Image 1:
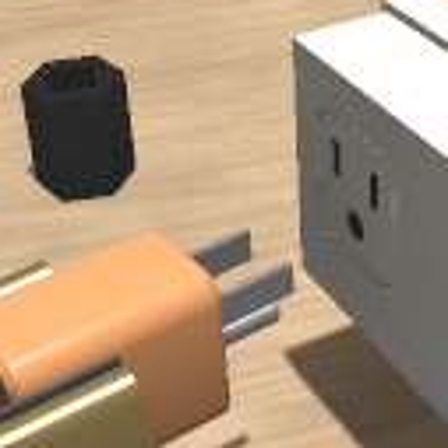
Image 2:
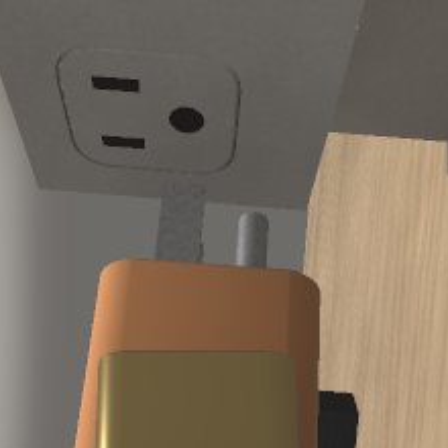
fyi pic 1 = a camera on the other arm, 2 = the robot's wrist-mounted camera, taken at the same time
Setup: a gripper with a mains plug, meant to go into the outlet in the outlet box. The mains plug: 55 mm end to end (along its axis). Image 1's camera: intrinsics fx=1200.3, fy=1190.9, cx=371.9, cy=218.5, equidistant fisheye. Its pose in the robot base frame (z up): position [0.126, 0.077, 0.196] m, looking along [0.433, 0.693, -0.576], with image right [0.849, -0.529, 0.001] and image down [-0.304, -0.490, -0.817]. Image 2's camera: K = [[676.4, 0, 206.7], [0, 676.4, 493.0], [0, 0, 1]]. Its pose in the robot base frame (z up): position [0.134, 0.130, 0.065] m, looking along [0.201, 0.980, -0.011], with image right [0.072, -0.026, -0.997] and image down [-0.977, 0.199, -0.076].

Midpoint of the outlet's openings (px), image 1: [355, 198]
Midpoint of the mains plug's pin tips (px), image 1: [272, 282]
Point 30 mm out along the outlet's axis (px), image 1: [201, 252]
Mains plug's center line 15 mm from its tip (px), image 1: [201, 316]
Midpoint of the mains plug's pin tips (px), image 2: [217, 217]
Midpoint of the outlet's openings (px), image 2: [151, 117]
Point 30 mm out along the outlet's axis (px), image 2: [133, 284]
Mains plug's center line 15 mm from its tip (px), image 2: [210, 296]
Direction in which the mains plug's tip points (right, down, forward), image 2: [0.07, -0.94, 0.33]
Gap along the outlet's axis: 17 mm
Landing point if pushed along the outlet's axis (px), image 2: [224, 125]
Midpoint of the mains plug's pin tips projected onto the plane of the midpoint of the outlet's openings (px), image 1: [354, 252]
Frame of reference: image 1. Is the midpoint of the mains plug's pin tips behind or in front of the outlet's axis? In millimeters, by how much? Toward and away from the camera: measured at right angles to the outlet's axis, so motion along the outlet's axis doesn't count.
8 mm behind
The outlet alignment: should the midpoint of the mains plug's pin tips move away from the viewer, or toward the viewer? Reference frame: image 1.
Toward
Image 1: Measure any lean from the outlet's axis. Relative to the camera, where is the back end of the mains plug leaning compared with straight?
Toward the camera
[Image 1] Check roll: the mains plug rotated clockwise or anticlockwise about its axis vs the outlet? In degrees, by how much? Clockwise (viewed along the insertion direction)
1° anticlockwise
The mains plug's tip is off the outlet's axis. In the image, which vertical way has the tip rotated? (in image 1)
Up
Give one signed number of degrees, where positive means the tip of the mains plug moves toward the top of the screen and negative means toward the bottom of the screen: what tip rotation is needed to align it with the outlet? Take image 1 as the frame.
-5
